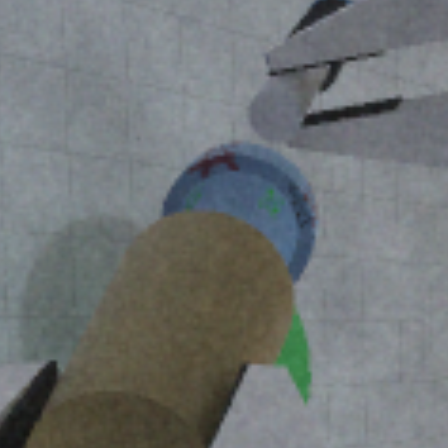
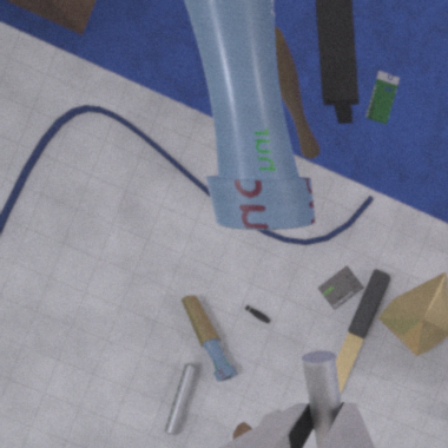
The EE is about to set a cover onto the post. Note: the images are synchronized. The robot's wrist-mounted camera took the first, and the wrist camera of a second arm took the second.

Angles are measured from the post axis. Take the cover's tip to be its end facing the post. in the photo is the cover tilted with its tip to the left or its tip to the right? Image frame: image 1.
left
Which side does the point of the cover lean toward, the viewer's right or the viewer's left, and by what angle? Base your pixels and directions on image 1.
The viewer's left, 2°
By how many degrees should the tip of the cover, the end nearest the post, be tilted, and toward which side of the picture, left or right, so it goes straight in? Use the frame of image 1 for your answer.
2° to the right
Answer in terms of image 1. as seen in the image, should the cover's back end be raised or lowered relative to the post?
it should be lowered.
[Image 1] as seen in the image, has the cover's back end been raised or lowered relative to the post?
it's been raised.
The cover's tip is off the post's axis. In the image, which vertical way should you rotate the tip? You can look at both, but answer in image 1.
Up
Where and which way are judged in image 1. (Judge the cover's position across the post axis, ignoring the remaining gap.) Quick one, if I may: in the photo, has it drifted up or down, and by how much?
Down, 7 mm
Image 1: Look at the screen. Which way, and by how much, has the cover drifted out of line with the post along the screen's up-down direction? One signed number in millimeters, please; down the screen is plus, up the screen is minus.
+7 mm
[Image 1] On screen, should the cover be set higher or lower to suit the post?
higher
